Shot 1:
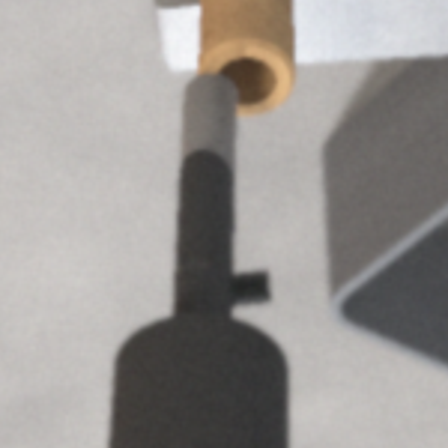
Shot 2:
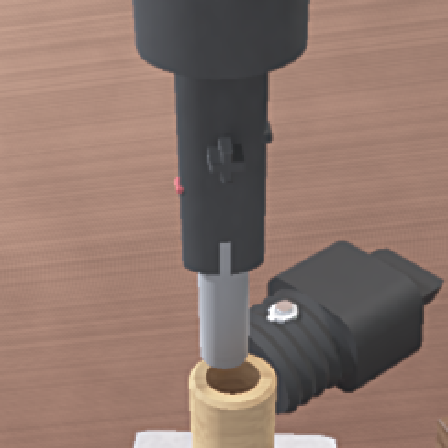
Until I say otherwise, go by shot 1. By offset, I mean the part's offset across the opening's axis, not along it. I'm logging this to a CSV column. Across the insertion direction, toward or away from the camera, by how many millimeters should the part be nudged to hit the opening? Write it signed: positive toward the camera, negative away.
1.0
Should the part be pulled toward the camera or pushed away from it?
pulled
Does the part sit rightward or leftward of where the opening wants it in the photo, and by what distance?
Leftward, 2.7 mm
